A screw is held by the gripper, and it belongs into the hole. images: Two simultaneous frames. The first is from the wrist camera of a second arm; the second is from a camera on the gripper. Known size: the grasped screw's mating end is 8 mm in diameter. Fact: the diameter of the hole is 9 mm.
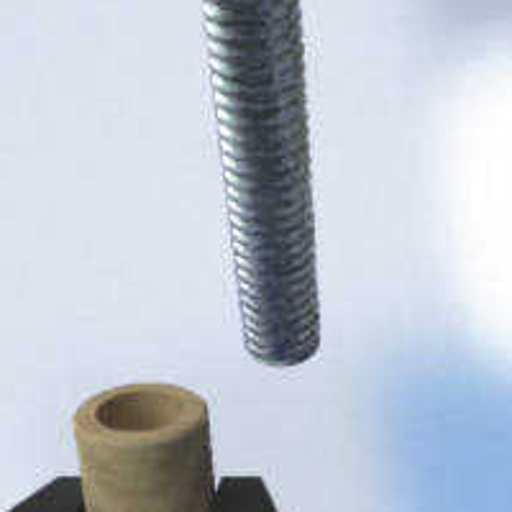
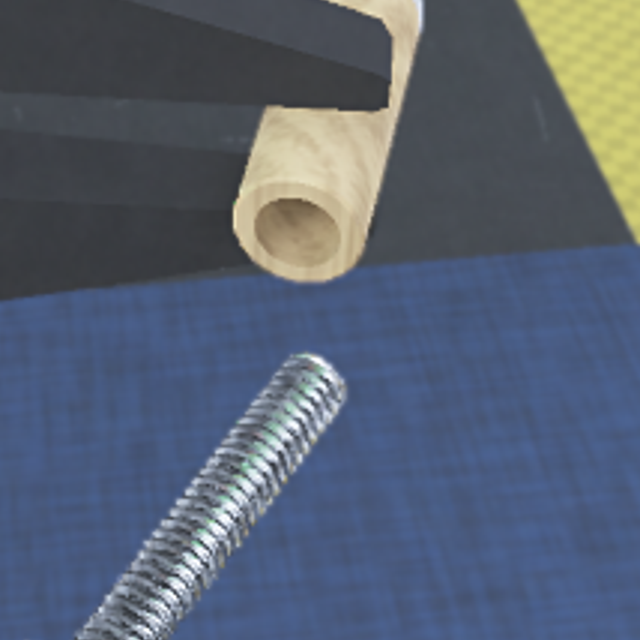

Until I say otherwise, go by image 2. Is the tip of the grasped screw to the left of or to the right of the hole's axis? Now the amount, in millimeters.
Right, 6.0 mm
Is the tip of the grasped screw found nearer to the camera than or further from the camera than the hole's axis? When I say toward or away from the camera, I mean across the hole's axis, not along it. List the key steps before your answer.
Image 2: tip at (316,380), hole at (297,233)
Image 1: tip at (282,342), hole at (140,410)
Let g be the gap along the axis, d the offset away from image 2's camera, and s the offset to the right in image 2
s ≈ 6.0 mm
In image 2 it looks 13.6 mm out along the axis: 0.71 g + 0.71 d - 0.02 s = 13.6
In image 1 it looks 5.4 mm out along the axis: 0.89 g - 0.16 d + 0.42 s = 5.4
Solving: g = 5.7 mm, d = 13.6 mm
So: Further
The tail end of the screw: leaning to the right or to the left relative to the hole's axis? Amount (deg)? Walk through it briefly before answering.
Tip at (316,380)
30 mm back along its center line: (165,580)
If it were straight, that would be at (255,612)
The difference has a component of 95.2 px to the left
At about 10.1 px/mm, that's 95.2 / 10.1 = 9.4 mm
Its tail end leans asin(9.4 / 30) = 18° that way, so its tip points to the right
So: Left, 18°
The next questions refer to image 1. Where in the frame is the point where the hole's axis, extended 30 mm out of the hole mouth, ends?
(102,104)
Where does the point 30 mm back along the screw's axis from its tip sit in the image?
(257,69)
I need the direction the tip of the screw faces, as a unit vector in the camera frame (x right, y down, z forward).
[0.00, 0.62, 0.79]
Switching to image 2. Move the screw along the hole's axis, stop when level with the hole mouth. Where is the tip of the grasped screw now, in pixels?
(327,340)
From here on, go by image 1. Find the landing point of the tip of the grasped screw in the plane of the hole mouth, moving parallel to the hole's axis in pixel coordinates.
(285,393)
